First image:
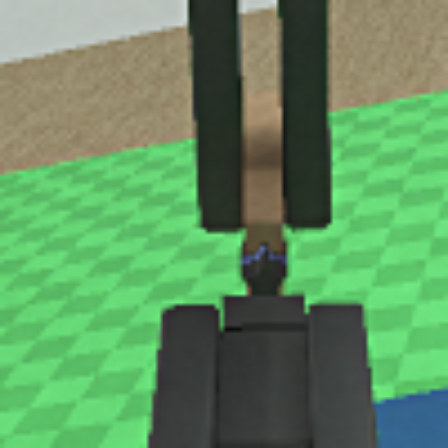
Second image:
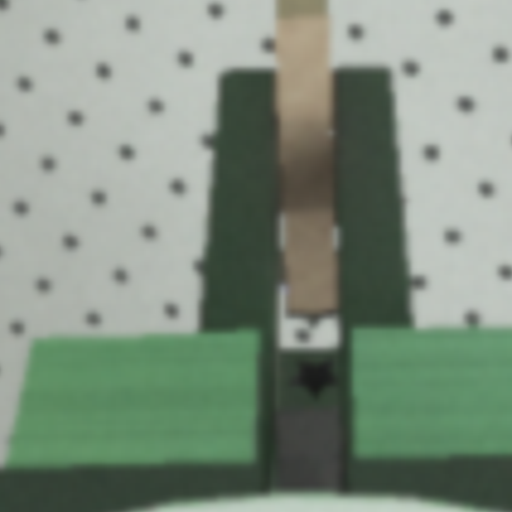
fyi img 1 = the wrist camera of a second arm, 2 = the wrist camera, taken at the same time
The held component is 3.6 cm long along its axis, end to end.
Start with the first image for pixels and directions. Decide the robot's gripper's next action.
It's lined up and straight, so slide it straight in.
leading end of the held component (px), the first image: [264, 284]
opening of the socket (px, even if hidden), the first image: [264, 328]
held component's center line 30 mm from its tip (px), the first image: [264, 152]
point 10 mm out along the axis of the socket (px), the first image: [264, 275]
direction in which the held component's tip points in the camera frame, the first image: [0.00, 0.41, -0.91]
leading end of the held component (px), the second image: [313, 311]
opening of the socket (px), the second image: [315, 376]
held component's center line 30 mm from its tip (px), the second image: [304, 42]
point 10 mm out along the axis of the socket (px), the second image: [312, 295]
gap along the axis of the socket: 8.1 mm
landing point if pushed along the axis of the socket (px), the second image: [315, 376]
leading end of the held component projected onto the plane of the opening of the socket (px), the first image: [264, 328]
